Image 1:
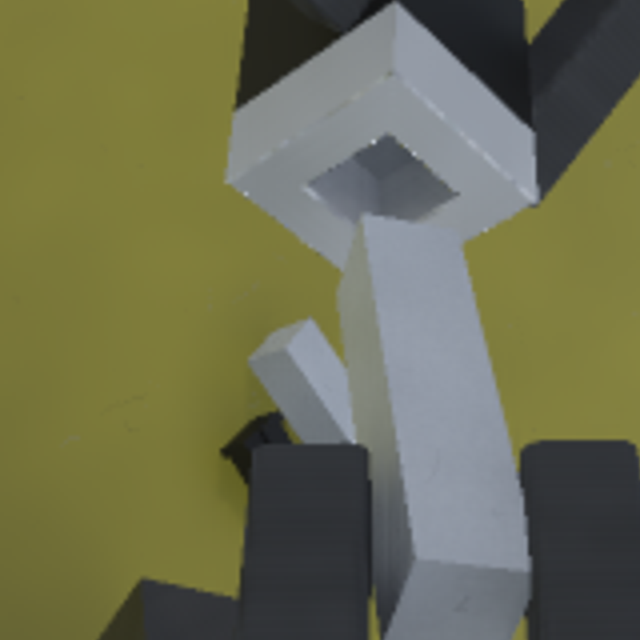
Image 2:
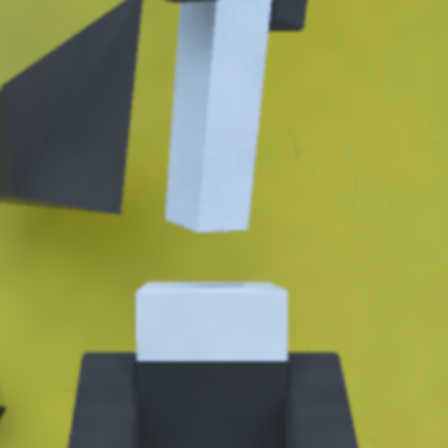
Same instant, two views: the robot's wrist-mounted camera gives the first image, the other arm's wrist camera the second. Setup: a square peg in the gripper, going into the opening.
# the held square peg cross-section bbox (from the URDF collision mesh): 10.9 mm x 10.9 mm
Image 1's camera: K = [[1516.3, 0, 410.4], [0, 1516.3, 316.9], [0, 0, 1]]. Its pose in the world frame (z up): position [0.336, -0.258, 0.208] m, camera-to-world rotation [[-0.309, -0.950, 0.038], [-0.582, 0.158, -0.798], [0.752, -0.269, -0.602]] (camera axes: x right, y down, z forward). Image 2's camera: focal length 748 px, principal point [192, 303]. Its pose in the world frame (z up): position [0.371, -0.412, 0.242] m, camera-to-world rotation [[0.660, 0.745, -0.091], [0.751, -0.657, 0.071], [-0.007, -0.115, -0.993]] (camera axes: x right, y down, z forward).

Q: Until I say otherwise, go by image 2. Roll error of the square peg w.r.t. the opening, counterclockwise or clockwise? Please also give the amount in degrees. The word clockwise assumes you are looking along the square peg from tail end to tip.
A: counterclockwise, 33°

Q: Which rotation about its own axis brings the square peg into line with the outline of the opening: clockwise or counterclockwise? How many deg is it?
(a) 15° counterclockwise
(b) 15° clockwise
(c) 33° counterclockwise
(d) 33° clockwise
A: d

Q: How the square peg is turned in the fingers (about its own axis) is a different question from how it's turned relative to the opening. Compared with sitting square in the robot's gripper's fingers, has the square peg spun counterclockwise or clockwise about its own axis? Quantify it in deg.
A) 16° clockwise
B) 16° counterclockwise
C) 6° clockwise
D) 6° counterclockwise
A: A

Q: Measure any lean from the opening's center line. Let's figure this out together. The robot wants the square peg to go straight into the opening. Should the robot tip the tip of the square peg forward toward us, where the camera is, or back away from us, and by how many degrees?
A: Forward toward us, 13 degrees.

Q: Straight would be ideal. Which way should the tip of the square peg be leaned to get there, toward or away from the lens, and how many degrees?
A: Toward the lens, 13°

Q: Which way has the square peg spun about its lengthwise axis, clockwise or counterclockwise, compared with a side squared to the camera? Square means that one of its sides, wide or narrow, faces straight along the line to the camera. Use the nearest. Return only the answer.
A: counterclockwise

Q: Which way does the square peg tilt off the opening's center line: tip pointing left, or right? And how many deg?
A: left, 5°

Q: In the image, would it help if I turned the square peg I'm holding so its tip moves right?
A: Yes

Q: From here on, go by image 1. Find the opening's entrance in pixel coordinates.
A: [382, 193]

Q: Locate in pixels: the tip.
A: [396, 262]

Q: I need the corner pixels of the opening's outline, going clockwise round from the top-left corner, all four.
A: [306, 188], [387, 136], [458, 198], [377, 245]

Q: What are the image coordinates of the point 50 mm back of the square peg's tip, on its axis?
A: [457, 598]

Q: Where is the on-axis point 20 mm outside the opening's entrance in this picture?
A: [378, 323]

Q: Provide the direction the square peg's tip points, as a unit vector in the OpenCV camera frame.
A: [-0.11, -0.60, 0.80]

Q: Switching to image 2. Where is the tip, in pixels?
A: [206, 224]

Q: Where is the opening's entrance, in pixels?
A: [210, 285]

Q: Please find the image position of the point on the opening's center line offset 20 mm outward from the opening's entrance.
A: [210, 177]

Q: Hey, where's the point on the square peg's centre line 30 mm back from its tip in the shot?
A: [220, 51]

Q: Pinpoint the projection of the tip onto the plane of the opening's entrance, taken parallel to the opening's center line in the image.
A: [205, 286]

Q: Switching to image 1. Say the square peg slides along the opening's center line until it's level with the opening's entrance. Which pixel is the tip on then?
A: [397, 190]
